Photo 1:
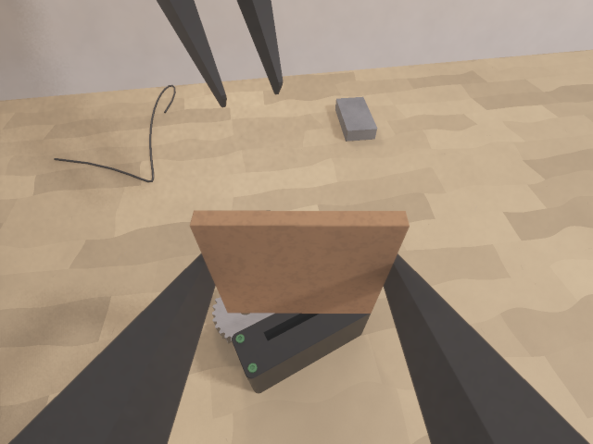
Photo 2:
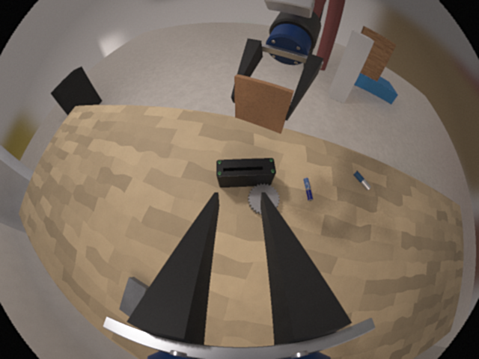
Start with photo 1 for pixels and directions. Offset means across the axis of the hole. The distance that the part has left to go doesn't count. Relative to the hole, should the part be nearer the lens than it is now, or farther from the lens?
Farther
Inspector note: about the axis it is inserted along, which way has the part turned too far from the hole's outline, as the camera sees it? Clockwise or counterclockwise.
clockwise
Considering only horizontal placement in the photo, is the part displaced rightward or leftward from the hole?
It's displaced leftward.
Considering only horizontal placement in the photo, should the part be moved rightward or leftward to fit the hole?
It should be moved rightward.
